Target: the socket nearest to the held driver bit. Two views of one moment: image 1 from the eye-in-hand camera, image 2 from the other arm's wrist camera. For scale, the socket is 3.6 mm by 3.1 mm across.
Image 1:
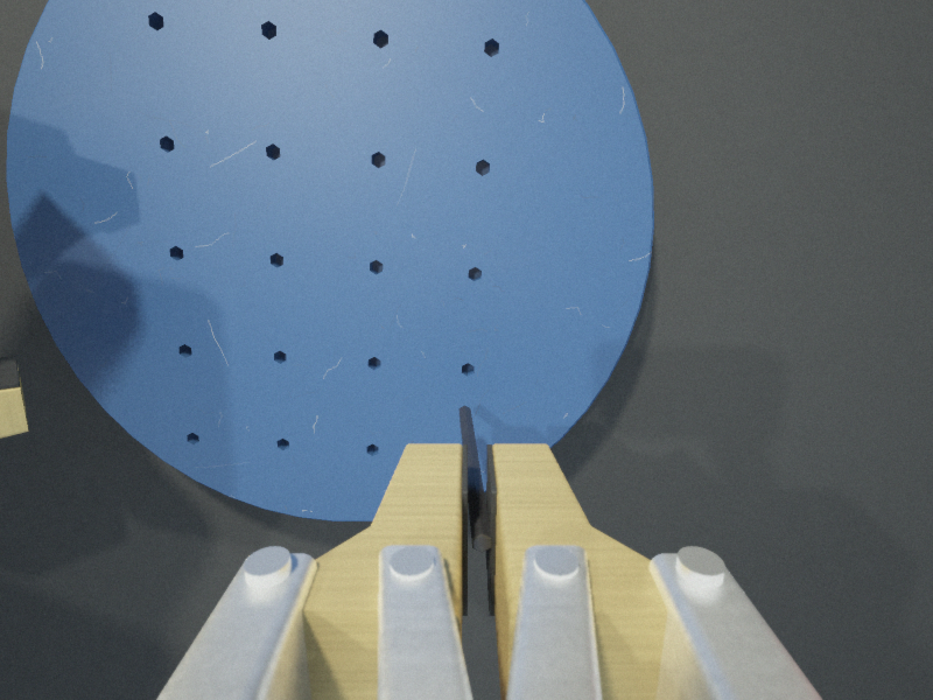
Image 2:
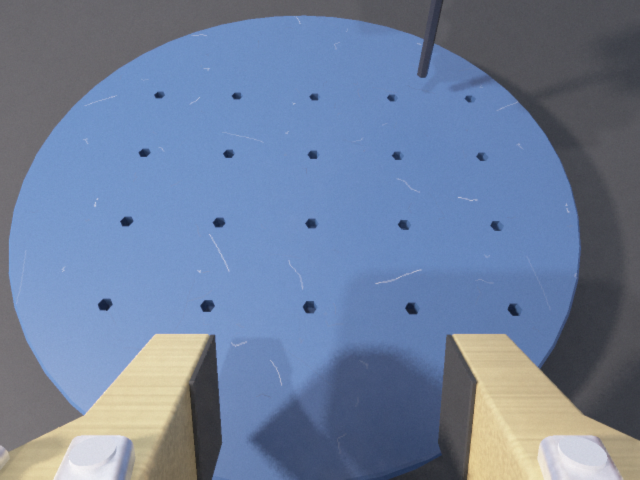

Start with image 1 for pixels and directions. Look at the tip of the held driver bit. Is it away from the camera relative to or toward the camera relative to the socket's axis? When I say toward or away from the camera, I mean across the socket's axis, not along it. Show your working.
Image 1: tip at (464, 411), socket at (467, 369)
Image 2: tip at (422, 75), socket at (392, 97)
Let g be the gap along the axis, d the offset away from image 1's camera, and s the offset to the right in image 1
s ≈ -0.8 mm
In image 1 it looks 9.9 mm out along the axis: 0.31 g + 0.95 d + 0.01 s = 9.9
In image 2 it looks 7.5 mm out along the axis: 0.75 g + 0.17 d + 0.64 s = 7.5
Solving: g = 9.0 mm, d = 7.5 mm
Final answer: away
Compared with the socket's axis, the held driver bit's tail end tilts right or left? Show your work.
Tip at (464, 411)
30 mm back along its center line: (473, 476)
If it were straight, that would be at (464, 476)
The difference has a component of 9.0 px right
At about 5.51 px/mm, that's 9.0 / 5.51 = 1.6 mm
Its tail end leans asin(1.6 / 30) = 3° that way, so its tip points left
Final answer: right
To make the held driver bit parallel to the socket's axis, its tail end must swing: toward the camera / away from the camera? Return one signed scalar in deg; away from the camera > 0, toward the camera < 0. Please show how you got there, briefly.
Tip at (464, 411)
30 mm back along its center line: (473, 476)
If it were straight, that would be at (464, 476)
The difference has a component of 0.1 px away from the camera
At about 4.92 px/mm, that's 0.1 / 4.92 = 0.0 mm
Its tail end leans asin(0.0 / 30) = 0° that way
Final answer: 0
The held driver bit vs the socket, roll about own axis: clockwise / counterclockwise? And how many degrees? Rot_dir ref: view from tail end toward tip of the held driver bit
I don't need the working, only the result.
4° counterclockwise
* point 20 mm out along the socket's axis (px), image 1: (468, 398)
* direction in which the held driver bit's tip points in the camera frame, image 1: [-0.05, -0.27, 0.96]
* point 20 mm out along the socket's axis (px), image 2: (401, 42)
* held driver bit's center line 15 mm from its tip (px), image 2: (431, 28)
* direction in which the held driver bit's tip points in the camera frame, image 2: [0.00, 0.57, 0.82]
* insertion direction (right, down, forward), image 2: [-0.01, 0.53, 0.85]
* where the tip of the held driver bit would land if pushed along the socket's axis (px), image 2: (416, 98)
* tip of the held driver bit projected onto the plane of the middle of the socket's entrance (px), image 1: (464, 397)
